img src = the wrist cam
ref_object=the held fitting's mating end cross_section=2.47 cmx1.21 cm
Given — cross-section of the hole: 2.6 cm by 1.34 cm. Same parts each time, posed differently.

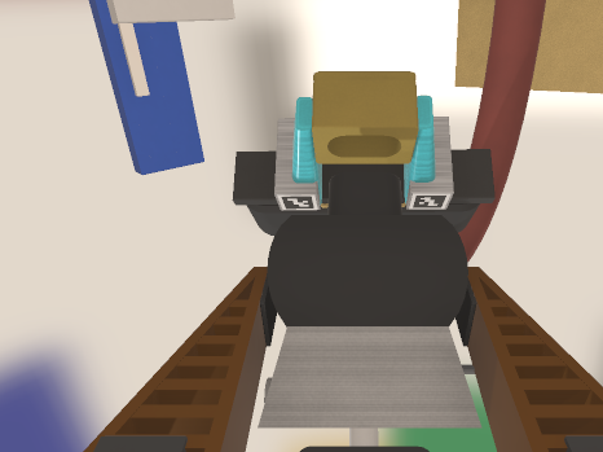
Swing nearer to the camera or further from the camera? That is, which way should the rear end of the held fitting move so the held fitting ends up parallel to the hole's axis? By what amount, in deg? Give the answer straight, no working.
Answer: 0°

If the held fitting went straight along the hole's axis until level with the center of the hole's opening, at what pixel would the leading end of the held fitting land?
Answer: (364, 147)

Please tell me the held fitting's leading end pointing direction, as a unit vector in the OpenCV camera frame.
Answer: [0.00, -0.95, 0.32]

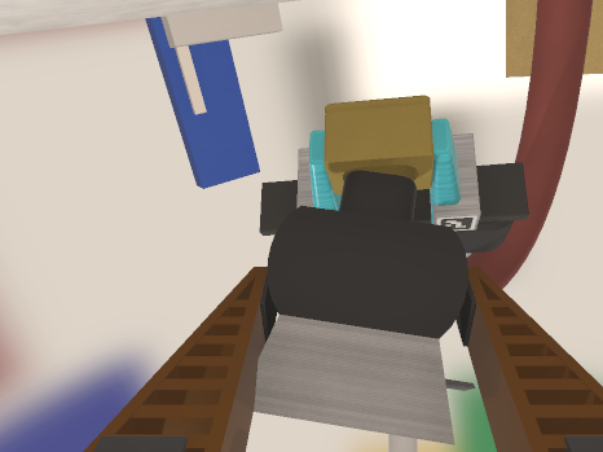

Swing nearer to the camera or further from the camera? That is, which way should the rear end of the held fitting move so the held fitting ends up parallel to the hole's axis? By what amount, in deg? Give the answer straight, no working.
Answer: 0°

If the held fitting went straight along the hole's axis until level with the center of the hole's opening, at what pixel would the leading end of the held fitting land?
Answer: (380, 176)

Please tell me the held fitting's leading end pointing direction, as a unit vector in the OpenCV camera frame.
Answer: [0.15, -0.94, 0.31]

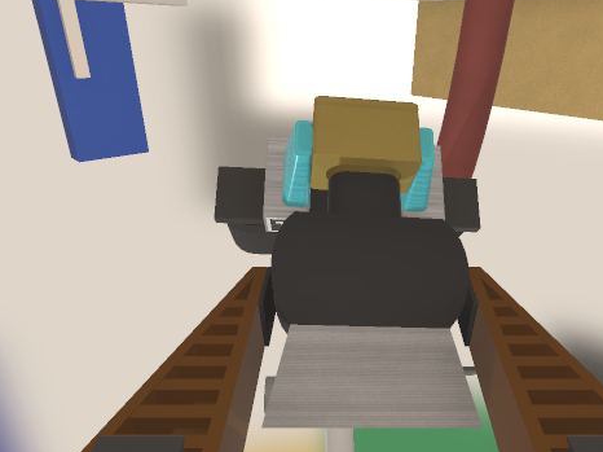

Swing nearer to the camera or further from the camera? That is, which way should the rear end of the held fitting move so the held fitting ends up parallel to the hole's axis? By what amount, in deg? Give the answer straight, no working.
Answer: 0°

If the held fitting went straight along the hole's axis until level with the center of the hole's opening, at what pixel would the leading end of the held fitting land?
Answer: (364, 176)

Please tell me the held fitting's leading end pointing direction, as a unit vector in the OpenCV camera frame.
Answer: [0.00, -0.95, 0.32]
